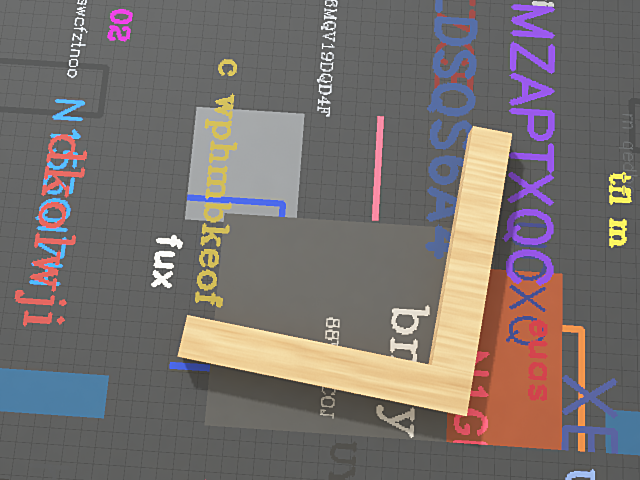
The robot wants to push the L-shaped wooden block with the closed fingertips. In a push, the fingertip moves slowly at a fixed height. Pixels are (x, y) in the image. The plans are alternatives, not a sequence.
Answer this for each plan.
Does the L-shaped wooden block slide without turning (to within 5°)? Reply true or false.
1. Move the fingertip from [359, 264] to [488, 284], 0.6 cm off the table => false
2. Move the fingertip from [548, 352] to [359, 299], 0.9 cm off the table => true
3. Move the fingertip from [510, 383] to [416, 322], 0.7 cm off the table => true
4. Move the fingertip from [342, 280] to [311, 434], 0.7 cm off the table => false
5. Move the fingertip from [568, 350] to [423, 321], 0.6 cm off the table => true
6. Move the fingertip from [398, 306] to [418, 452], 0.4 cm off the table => true
